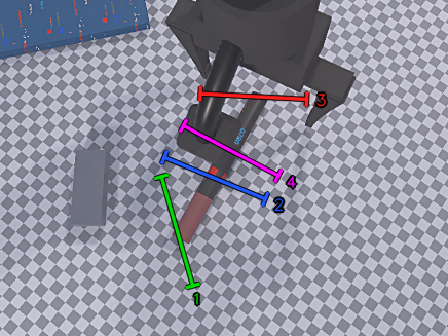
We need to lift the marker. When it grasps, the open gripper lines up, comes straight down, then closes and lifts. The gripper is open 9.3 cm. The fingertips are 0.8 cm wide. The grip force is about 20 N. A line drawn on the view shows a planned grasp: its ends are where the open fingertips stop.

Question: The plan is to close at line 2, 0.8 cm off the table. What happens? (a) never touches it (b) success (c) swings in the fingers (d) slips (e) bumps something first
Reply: b
